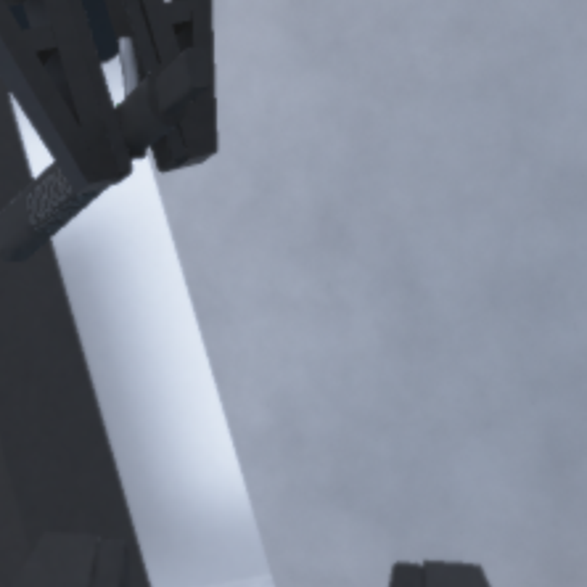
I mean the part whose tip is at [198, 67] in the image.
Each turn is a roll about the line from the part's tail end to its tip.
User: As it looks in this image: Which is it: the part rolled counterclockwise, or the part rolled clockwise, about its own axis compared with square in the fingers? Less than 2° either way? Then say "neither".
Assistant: clockwise
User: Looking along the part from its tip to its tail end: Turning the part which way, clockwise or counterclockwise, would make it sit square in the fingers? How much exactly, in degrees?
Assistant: counterclockwise, 11°
